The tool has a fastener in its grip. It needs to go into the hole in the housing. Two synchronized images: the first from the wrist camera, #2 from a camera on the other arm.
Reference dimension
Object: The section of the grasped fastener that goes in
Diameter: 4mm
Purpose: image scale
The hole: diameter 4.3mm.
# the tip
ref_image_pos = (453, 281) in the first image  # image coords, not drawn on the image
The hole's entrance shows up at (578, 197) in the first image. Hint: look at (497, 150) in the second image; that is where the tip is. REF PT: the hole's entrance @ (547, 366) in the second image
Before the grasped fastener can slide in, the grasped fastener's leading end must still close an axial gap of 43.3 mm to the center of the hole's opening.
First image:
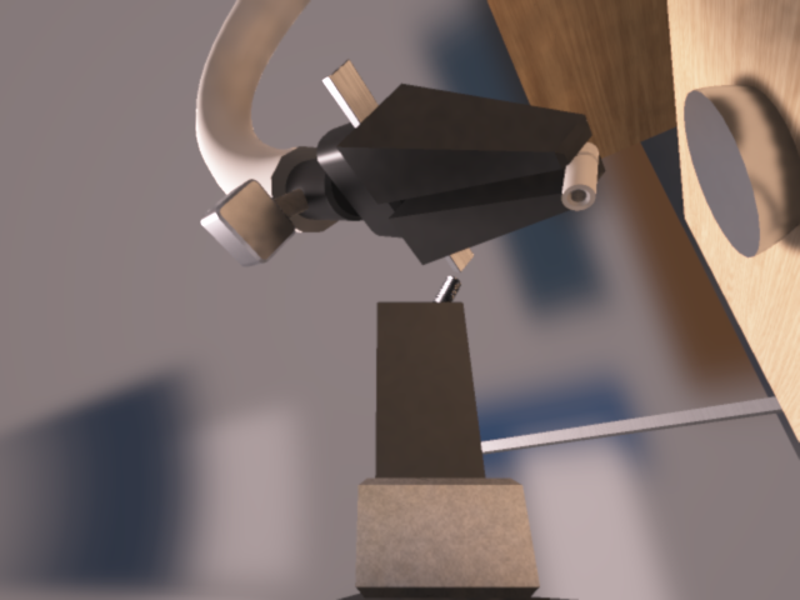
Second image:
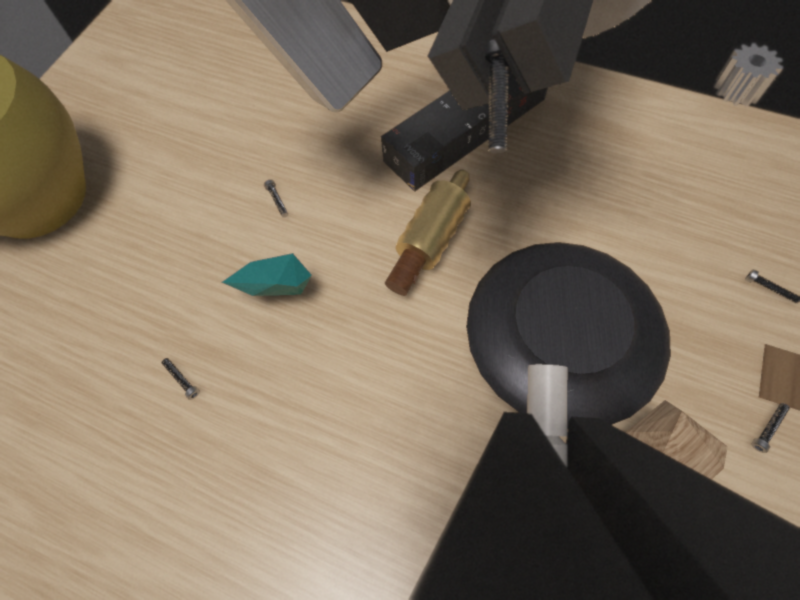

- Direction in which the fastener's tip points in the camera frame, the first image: [0.48, -0.73, 0.49]
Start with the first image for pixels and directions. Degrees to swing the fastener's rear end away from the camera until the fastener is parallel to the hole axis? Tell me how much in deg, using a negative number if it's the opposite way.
-3
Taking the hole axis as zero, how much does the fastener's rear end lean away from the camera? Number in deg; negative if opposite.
3
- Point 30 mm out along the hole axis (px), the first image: (570, 271)
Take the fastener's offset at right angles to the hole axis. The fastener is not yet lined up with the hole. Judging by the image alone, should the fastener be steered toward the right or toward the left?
Toward the right
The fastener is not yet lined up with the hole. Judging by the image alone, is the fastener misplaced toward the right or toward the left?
Toward the left
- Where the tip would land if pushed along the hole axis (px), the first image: (488, 177)
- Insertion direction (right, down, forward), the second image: [-0.07, 0.98, -0.21]
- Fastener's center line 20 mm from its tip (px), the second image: (499, 58)
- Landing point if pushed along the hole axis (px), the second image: (490, 353)
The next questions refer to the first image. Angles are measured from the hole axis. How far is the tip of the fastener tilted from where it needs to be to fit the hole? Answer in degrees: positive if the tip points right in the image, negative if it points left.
+10°
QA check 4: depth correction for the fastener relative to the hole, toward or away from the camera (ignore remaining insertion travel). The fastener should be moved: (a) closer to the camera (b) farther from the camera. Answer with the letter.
b
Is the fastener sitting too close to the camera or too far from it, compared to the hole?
Too close
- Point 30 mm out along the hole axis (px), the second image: (549, 242)
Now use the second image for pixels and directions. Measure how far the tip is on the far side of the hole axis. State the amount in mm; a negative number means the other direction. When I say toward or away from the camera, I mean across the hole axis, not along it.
-22.7
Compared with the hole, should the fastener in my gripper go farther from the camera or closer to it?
It should go farther from the camera.
